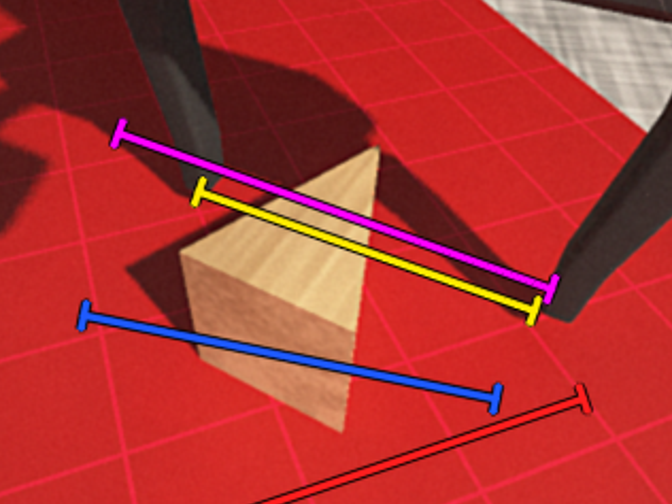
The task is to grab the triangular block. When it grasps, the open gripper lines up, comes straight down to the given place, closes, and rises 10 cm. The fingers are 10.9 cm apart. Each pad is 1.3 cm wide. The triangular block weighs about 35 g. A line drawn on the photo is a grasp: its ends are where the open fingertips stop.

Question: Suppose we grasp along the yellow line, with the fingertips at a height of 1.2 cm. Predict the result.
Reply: It's held firmly, and lifts cleanly.
